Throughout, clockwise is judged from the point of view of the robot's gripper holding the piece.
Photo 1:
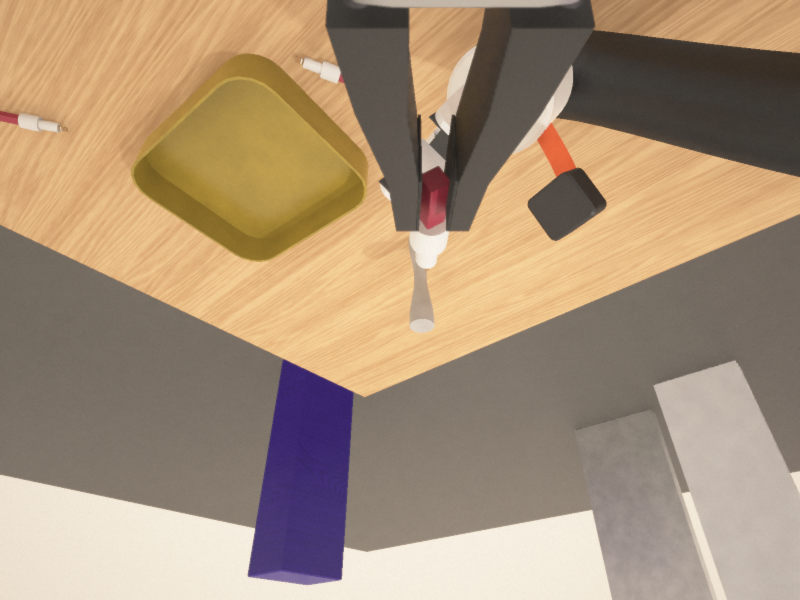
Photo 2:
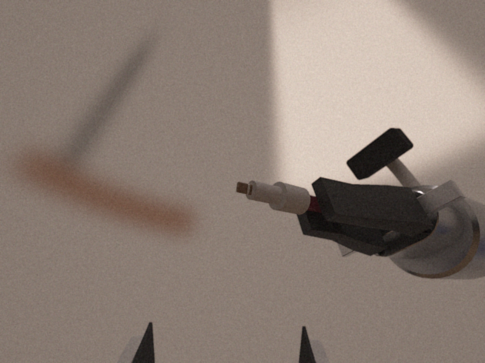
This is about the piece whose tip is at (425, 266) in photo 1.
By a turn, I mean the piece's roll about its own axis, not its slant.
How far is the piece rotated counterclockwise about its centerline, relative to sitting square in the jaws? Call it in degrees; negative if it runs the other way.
31
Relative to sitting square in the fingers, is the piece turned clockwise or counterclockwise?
Counterclockwise
